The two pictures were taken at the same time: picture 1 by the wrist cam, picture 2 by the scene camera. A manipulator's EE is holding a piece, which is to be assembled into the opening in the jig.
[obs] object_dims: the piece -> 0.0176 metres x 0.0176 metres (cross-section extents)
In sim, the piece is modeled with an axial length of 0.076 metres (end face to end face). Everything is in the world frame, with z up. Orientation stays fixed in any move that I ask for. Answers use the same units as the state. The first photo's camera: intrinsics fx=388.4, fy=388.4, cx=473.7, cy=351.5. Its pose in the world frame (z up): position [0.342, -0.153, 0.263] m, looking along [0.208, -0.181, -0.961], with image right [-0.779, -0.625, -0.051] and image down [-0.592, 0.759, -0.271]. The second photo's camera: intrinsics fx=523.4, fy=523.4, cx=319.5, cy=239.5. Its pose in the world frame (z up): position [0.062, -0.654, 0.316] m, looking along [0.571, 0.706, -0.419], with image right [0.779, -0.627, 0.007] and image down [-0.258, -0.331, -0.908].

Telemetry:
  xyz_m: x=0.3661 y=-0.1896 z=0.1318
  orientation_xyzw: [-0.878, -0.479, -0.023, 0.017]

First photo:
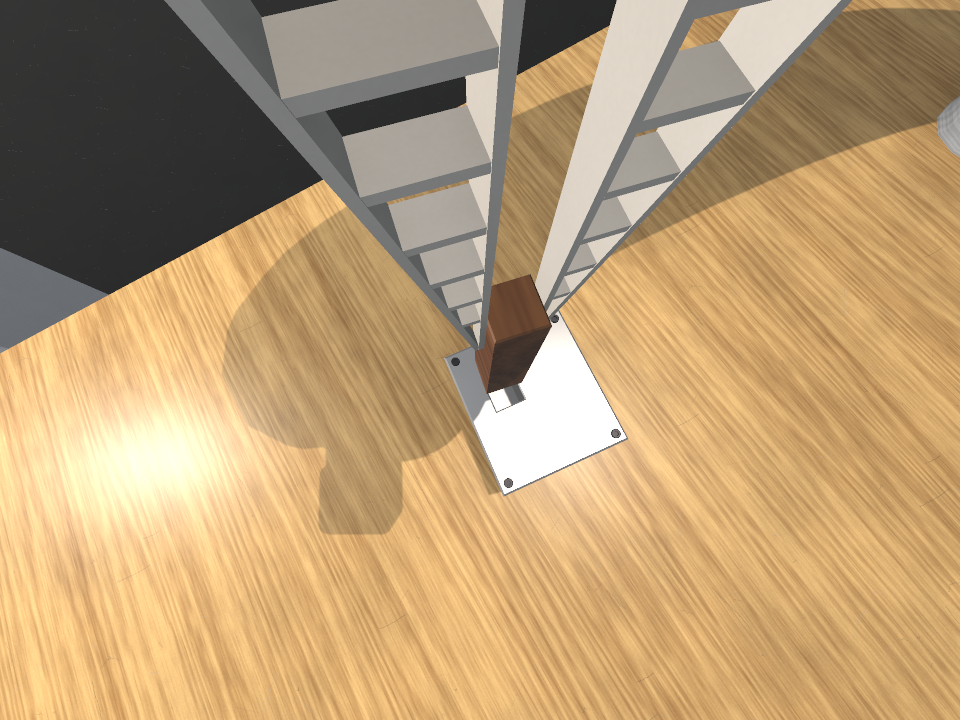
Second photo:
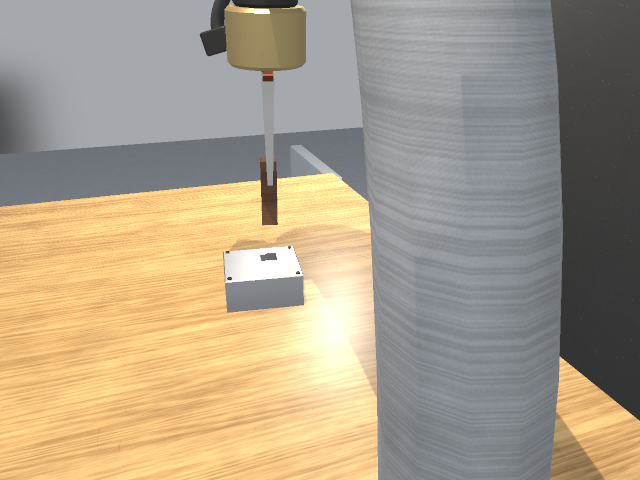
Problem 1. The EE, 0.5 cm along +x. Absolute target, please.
x=0.3711 y=-0.1896 z=0.1318
